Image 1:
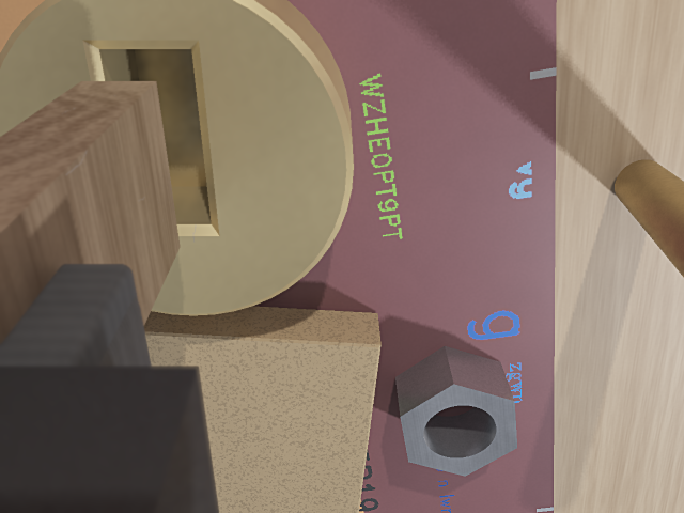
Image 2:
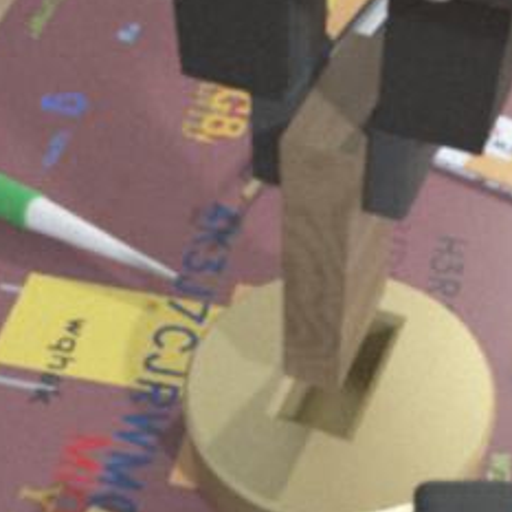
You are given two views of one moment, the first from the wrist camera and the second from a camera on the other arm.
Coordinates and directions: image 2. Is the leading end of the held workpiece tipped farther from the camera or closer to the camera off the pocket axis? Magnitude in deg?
0.0°
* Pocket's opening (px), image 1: (156, 146)
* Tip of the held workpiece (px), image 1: (134, 169)
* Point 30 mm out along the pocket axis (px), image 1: (109, 209)
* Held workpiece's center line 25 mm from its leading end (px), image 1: (87, 231)
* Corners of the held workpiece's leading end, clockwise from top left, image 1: (81, 81), (156, 81), (180, 246), (115, 246)
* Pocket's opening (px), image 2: (339, 364)
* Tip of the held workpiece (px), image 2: (335, 332)
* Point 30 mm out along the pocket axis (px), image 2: (345, 277)
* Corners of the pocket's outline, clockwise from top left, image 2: (332, 300), (397, 320), (346, 435), (275, 411)
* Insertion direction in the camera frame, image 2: [-0.03, 0.53, 0.85]
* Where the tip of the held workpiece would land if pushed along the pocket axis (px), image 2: (333, 363)
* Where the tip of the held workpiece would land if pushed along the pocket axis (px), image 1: (151, 148)
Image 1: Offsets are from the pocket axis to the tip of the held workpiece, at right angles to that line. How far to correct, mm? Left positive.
-1.2 mm
